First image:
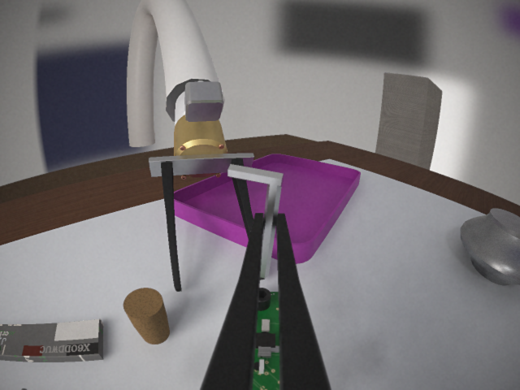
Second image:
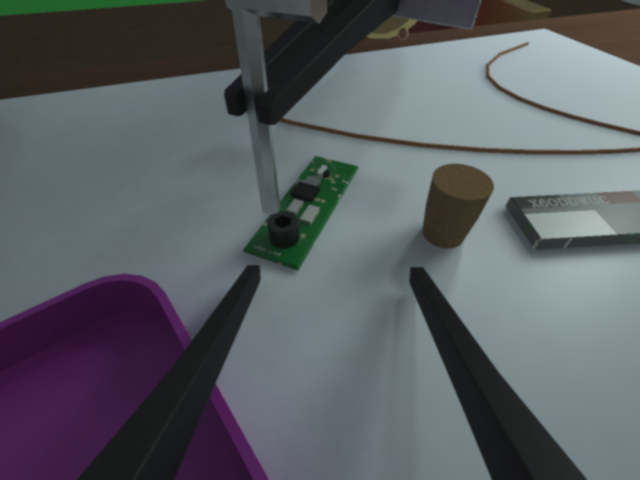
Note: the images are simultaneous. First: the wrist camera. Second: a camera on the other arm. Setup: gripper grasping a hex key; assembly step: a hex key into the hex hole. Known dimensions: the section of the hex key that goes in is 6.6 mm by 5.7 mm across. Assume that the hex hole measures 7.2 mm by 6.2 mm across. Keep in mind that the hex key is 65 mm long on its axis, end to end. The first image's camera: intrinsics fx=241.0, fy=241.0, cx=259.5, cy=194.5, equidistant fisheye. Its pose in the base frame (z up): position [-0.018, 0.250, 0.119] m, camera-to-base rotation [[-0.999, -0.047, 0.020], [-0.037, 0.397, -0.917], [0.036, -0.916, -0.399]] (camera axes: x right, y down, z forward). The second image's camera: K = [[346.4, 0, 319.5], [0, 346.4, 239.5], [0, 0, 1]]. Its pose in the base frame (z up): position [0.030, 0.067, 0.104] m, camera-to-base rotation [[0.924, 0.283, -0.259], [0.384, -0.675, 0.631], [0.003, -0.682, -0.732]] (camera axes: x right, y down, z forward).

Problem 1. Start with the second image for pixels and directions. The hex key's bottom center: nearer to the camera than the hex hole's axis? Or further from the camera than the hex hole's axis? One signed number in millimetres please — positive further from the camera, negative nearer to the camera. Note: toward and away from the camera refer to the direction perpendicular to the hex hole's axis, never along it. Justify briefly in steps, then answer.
The second image: bottom at (271, 210), hex hole at (282, 221)
The first image: bottom at (263, 274), hex hole at (260, 294)
Let g be the gap along the axis, d the offset away from the second image's camera, and s the offset to the right in the second image
s ≈ -3.7 mm
In the second image it looks 4.3 mm out along the axis: 0.72 g + 0.69 d + 0.01 s = 4.3
In the first image it looks 11.6 mm out along the axis: 0.68 g - 0.62 d - 0.39 s = 11.6
Solving: g = 10.6 mm, d = -4.8 mm
Answer: -4.8
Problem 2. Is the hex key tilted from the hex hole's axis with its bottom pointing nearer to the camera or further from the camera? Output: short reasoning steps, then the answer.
Bottom at (271, 210)
50 mm back along its center line: (250, 51)
If it were straight, that would be at (250, 57)
The difference has a component of 7.0 px further from the camera
At about 1.46 px/mm, that's 7.0 / 1.46 = 4.8 mm
Its upper end leans asin(4.8 / 50) = 6° that way, so its bottom points nearer to the camera
Answer: Nearer
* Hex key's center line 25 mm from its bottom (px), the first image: (267, 242)
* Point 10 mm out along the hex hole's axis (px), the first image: (261, 282)
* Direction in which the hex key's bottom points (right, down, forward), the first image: [-0.08, 0.88, 0.47]
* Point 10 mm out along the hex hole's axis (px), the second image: (280, 201)
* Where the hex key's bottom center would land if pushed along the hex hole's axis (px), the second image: (274, 231)
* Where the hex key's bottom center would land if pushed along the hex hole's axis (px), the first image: (262, 287)
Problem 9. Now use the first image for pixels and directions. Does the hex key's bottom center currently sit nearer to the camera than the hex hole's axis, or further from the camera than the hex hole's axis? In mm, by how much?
6.0 mm further
